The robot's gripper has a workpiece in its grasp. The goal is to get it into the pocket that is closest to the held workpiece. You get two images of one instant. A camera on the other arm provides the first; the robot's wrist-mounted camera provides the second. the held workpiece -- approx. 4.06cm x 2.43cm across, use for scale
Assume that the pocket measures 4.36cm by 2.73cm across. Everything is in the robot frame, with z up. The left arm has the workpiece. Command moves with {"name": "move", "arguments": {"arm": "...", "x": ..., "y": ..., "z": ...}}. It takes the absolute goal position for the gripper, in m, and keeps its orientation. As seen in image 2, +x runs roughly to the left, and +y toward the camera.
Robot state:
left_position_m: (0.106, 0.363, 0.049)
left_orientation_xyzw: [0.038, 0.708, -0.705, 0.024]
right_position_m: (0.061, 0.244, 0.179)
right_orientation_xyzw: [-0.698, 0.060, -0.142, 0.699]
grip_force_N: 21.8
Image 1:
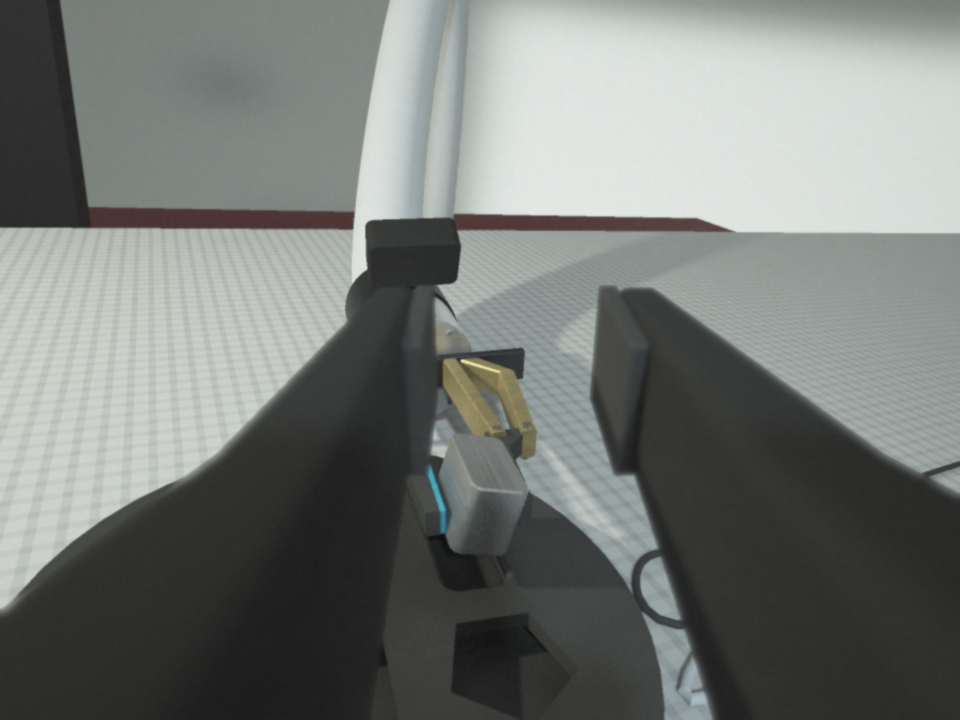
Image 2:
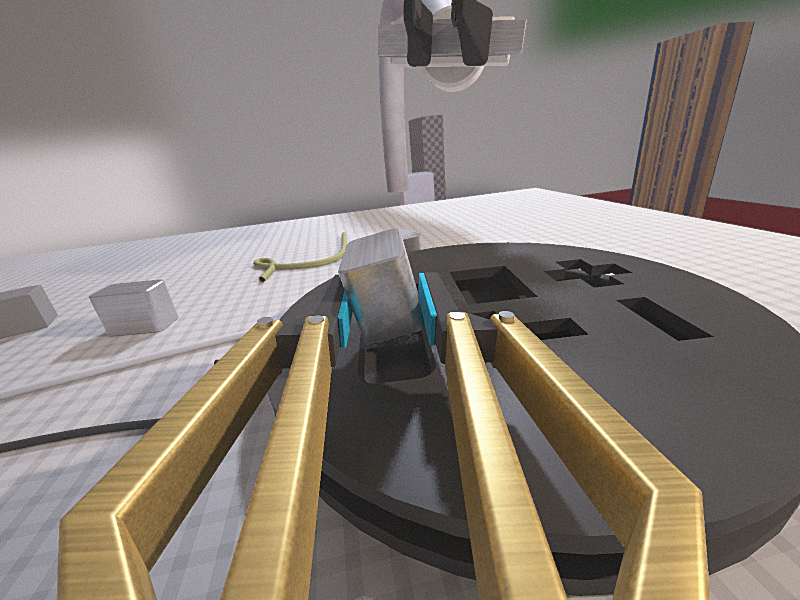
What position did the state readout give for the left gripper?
(0.106, 0.363, 0.049)

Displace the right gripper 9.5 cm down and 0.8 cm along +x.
{"name": "move", "arguments": {"arm": "right", "x": 0.069, "y": 0.244, "z": 0.084}}

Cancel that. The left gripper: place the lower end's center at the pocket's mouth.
{"name": "move", "arguments": {"arm": "left", "x": 0.107, "y": 0.365, "z": 0.034}}
